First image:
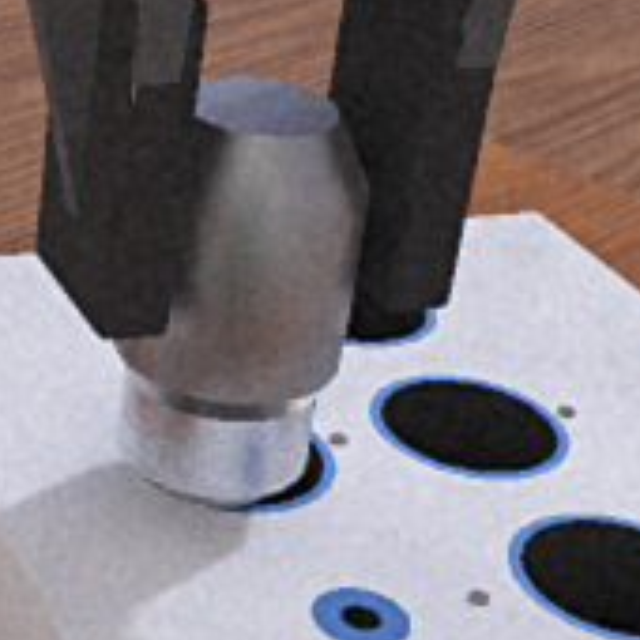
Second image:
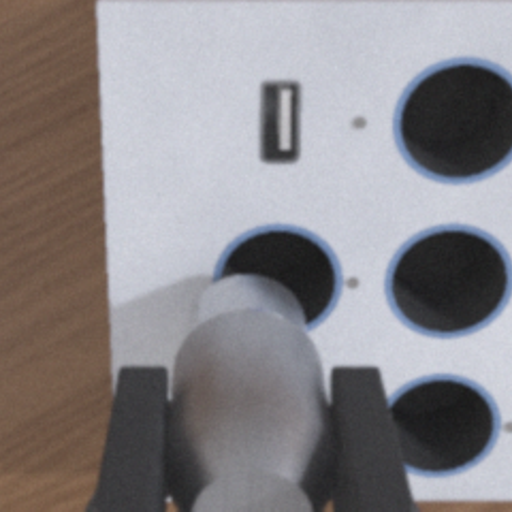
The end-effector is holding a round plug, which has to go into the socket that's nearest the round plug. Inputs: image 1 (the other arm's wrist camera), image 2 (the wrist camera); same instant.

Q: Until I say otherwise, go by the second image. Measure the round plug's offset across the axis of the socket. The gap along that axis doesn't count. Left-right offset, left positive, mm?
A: 5.5 mm
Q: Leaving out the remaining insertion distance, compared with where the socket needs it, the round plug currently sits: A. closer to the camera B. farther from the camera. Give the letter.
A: B
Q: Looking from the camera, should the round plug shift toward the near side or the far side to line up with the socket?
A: Near side
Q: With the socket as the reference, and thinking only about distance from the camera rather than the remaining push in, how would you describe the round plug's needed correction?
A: Closer to the camera
